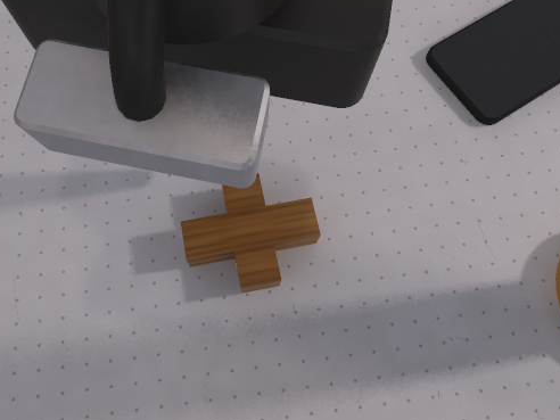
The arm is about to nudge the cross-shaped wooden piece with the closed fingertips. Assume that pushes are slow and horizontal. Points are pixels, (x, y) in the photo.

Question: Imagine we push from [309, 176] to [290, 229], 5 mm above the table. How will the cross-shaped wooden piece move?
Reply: It slides, and turns clockwise by about 25° (seen from above).
